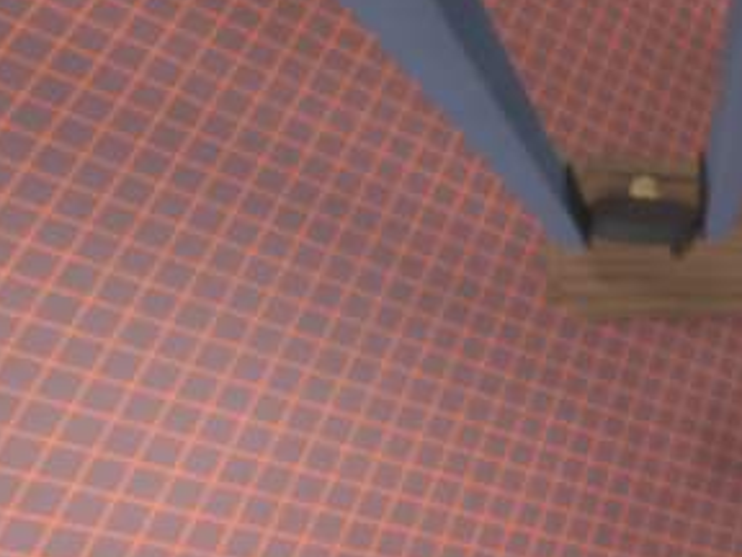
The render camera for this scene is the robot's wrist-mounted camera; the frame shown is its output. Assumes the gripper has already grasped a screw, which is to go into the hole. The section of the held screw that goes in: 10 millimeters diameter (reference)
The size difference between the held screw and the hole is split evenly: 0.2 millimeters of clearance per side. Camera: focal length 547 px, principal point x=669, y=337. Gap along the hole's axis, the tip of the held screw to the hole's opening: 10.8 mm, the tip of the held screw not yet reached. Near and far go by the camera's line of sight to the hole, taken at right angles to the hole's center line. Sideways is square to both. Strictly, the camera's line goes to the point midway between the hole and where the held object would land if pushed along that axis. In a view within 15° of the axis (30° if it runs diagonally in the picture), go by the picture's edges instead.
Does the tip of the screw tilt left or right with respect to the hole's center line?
Right
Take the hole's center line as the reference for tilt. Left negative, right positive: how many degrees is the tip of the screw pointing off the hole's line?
10°
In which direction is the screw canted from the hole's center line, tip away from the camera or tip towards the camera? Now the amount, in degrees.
18 degrees away
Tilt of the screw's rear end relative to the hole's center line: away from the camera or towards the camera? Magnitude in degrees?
18 degrees towards
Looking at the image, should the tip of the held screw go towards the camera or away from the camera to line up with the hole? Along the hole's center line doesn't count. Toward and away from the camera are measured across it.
Away
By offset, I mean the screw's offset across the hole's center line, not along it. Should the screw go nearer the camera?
No
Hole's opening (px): x=684, y=249
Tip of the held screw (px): x=644, y=191
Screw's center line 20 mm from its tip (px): x=643, y=214
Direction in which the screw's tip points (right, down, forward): [-0.03, -0.55, 0.83]
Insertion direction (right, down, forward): [-0.31, -0.67, 0.67]
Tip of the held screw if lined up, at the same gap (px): x=693, y=266
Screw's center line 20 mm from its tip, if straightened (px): x=663, y=225
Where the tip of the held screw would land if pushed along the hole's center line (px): x=635, y=175
